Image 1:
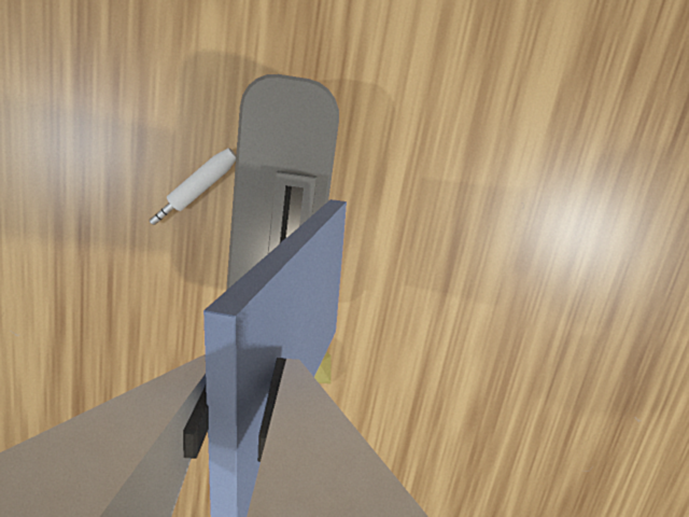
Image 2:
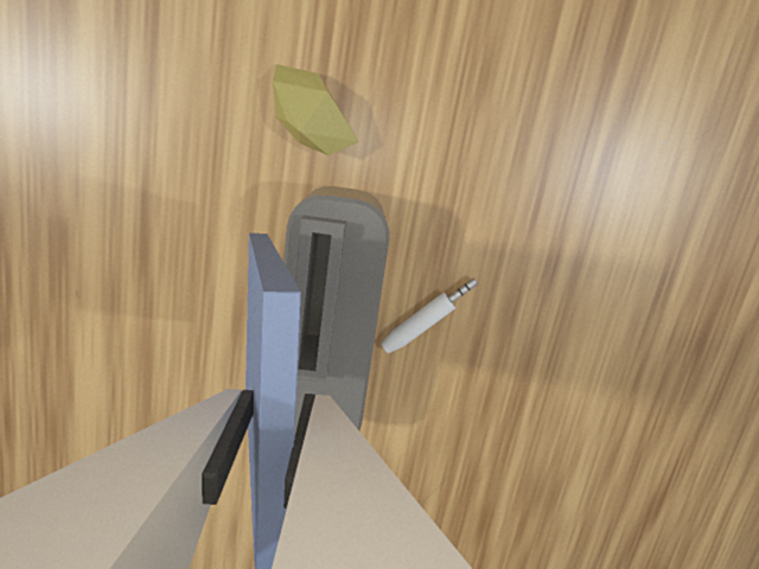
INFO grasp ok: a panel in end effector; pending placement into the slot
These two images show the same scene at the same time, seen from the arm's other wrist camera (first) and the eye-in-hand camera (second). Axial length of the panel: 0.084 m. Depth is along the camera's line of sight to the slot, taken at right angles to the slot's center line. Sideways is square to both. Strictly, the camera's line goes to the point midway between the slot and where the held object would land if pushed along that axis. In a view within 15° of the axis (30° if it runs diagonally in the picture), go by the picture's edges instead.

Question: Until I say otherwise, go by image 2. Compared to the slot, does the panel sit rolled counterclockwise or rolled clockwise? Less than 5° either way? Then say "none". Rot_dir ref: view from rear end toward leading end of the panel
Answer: none
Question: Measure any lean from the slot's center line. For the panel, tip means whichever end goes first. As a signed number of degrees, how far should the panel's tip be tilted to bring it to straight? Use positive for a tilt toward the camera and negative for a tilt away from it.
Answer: +10°
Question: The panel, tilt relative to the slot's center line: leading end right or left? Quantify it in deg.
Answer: left, 11°
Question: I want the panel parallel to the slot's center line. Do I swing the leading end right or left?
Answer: right
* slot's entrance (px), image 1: (287,253)
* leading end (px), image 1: (333,268)
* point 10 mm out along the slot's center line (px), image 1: (284,260)
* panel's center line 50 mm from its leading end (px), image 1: (285,339)
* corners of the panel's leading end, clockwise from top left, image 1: (330,199), (346,201), (336,331), (321,328)
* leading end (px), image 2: (256,309)
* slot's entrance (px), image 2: (314,304)
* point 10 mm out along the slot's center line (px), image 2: (311,314)
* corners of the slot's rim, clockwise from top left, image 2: (312,232), (331,234), (315,371), (297,369)
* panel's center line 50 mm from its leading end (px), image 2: (264,365)
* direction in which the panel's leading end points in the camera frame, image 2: [-0.26, -0.21, 0.94]
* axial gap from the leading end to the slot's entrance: 12.2 mm
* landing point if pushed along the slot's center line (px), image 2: (263,298)
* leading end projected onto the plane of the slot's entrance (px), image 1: (333,259)
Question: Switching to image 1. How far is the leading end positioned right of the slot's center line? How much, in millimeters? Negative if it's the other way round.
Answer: 16.9
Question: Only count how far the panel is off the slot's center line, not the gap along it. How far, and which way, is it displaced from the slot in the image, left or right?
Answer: 16.9 mm right
